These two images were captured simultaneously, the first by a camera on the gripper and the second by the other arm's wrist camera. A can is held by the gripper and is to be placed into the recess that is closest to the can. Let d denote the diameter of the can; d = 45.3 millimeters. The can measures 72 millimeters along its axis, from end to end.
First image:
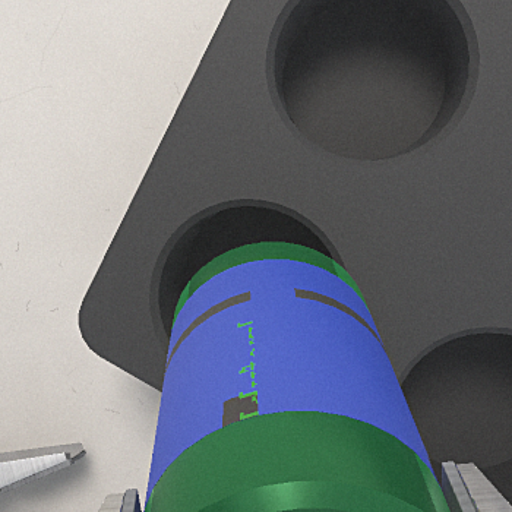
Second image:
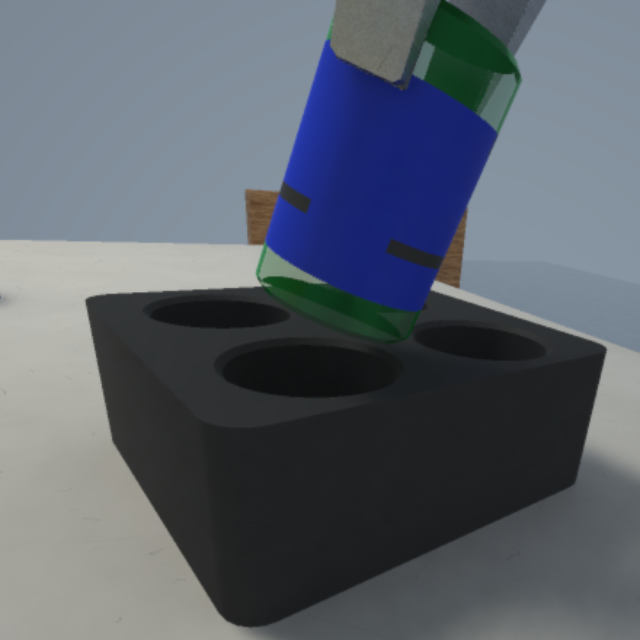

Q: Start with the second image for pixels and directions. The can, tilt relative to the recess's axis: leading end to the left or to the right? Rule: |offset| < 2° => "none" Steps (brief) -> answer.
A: Leading end at (334, 308)
50 mm back along its center line: (403, 124)
If it were straight, that would be at (335, 103)
The difference has a component of 67.7 px to the right
At about 4.11 px/mm, that's 67.7 / 4.11 = 16.5 mm
Its back end leans asin(16.5 / 50) = 19° that way, so its leading end points to the left
=> Left
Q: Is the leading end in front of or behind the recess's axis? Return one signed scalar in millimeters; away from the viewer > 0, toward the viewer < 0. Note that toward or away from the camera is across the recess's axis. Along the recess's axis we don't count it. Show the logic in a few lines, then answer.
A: The second image: leading end at (334, 308), recess at (312, 363)
The first image: leading end at (270, 326), recess at (248, 301)
Let g be the gap along the axis, d the offset away from the second image's camera, and s the offset to the right in the second image
s ≈ 6.0 mm
In the second image it looks 15.4 mm out along the axis: 0.95 g + 0.32 d - 0.01 s = 15.4
In the first image it looks 2.6 mm out along the axis: 0.24 g - 0.86 d + 0.45 s = 2.6
Solving: g = 14.8 mm, d = 4.3 mm
=> 4.3
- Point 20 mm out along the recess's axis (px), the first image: (237, 320)
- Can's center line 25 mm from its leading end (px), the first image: (278, 396)
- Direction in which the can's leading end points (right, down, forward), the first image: [-0.01, -0.30, 0.95]
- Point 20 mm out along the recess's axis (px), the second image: (312, 292)
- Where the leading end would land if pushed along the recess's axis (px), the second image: (333, 358)
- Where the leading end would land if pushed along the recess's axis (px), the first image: (275, 312)
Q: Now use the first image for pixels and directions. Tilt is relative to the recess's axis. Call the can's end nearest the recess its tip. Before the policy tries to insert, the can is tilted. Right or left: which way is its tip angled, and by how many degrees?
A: Left, 8 degrees
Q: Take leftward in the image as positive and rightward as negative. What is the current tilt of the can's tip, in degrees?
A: 8°
